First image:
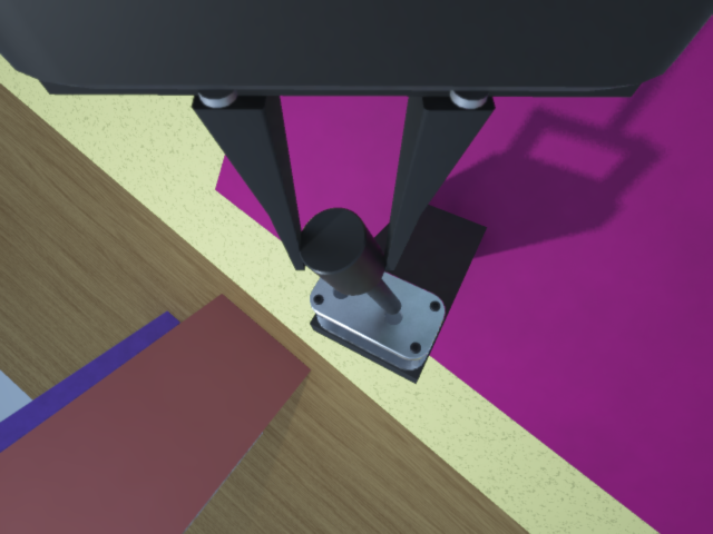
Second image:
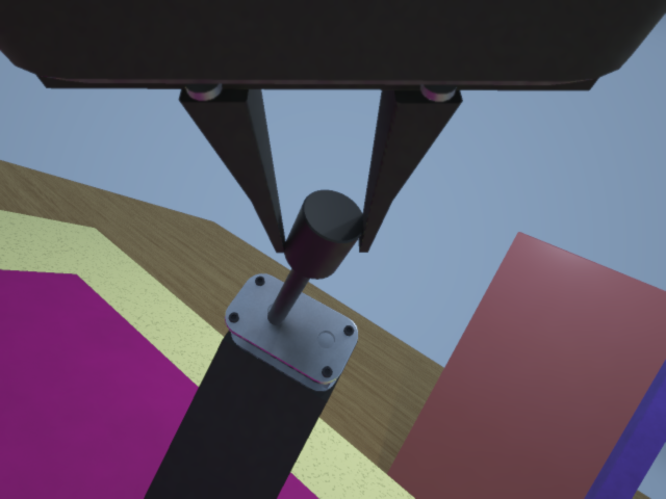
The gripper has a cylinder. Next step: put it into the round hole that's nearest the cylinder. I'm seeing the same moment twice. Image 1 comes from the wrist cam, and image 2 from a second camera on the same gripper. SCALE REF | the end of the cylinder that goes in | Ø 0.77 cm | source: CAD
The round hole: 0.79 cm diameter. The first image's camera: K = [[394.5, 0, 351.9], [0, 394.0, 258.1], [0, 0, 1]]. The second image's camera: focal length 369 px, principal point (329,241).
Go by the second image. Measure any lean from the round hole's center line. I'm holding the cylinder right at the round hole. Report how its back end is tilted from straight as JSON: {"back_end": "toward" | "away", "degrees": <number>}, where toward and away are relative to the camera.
{"back_end": "away", "degrees": 3.3}
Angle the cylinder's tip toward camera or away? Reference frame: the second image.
away
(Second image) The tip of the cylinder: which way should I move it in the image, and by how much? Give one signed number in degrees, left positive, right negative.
-14.5°
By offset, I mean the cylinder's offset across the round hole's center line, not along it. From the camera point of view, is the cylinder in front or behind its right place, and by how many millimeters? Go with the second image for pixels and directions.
In front, 4 mm
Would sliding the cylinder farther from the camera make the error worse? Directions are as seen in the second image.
No
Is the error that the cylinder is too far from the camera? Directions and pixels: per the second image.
No
